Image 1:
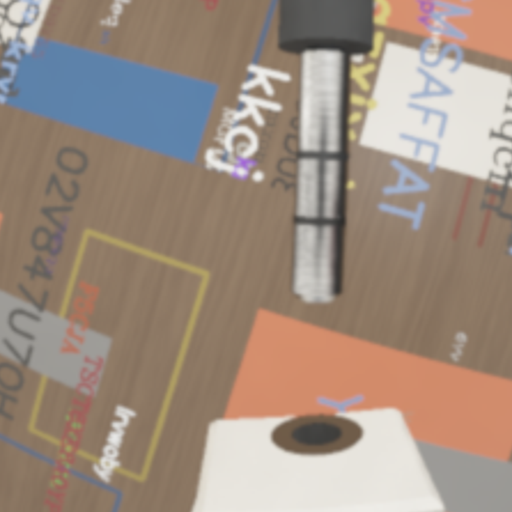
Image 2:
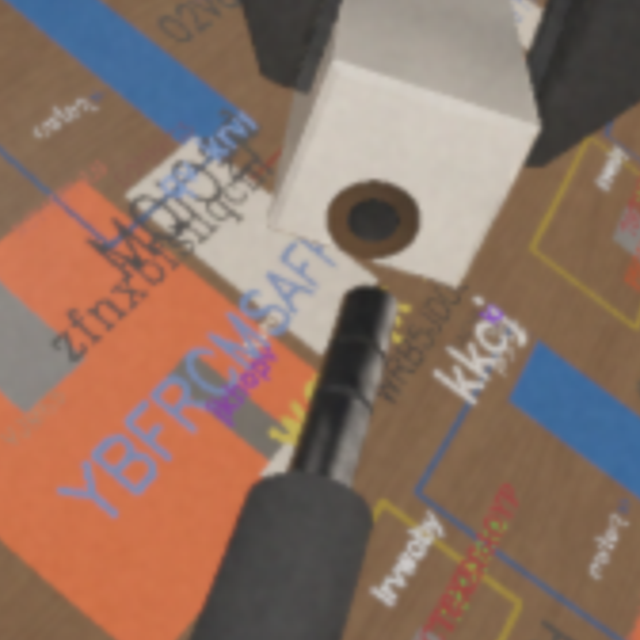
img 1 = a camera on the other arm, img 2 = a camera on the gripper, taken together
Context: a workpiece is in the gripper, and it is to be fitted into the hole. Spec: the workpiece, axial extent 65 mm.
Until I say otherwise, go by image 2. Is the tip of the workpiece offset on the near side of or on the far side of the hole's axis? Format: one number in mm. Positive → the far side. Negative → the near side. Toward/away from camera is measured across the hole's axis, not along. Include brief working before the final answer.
Image 2: tip at (370, 301), hole at (373, 220)
Image 1: tip at (316, 298), hole at (316, 433)
Let g be the gap along the axis, d the offset away from image 2's camera, and s the offset to the right in image 2
s ≈ 0.4 mm
In image 2 it looks 8.9 mm out along the axis: 0.56 g + 0.83 d = 8.9
In image 1 it looks 16.1 mm out along the axis: 0.88 g + 0.43 d - 0.17 s = 16.1
Solving: g = 19.6 mm, d = -2.5 mm
Final answer: -2.5
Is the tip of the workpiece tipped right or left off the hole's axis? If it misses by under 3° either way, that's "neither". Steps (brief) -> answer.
Tip at (370, 301)
30 mm back along its center line: (308, 513)
If it were straight, that would be at (351, 507)
The difference has a component of 42.1 px left
At about 11.42 px/mm, that's 42.1 / 11.42 = 3.7 mm
Its rear end leans asin(3.7 / 30) = 7° that way, so its tip points right
Final answer: Right
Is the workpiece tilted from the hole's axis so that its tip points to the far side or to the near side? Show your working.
If it were straight, the workpiece would be seen about 38° from end-on
It's seen about 42° from end-on
Its rear end leans 42 - 38 = 4° to the far side, so its tip points to the near side
Final answer: Near side
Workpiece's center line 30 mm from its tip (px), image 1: (326, 48)
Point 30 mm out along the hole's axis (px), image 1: (307, 209)
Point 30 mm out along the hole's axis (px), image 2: (359, 381)
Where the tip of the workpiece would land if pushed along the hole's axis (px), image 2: (377, 204)
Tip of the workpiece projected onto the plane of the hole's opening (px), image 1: (321, 442)
